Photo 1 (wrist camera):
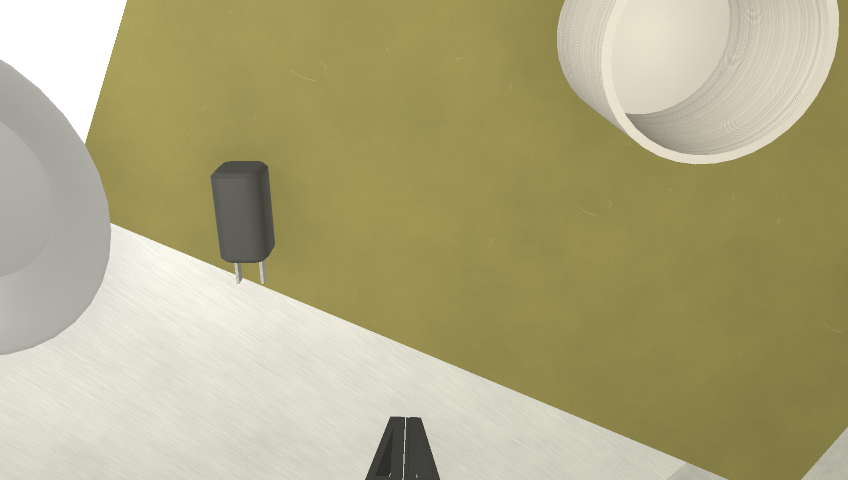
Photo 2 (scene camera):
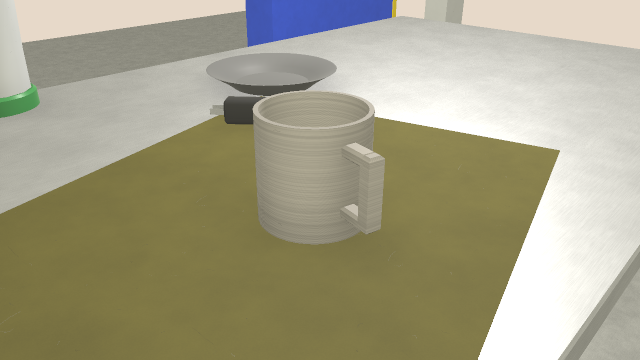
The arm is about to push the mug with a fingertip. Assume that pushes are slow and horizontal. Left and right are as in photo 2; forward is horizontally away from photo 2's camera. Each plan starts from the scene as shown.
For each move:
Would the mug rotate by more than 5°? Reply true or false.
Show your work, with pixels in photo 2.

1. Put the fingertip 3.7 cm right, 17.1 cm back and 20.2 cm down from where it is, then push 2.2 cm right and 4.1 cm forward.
Center of mass: [318, 175]
Path: [274, 252] to [309, 220]
Looking along the push, its line passes 0.1 cm right of the center of mass.
That leaves almost no lever to turn it.
Answer: false

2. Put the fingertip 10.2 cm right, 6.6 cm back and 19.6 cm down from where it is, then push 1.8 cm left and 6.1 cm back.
Center of mass: [318, 175]
Path: [363, 174] to [345, 211]
Looking along the push, its line passes 2.1 cm left of the center of mass.
Pushing on the left turns it clockwise.
Answer: true

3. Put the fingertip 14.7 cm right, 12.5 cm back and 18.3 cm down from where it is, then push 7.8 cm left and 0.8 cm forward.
Center of mass: [318, 175]
Path: [432, 194] to [322, 189]
The line of the push goes through the center of mass.
That leaves almost no lever to turn it.
Answer: false
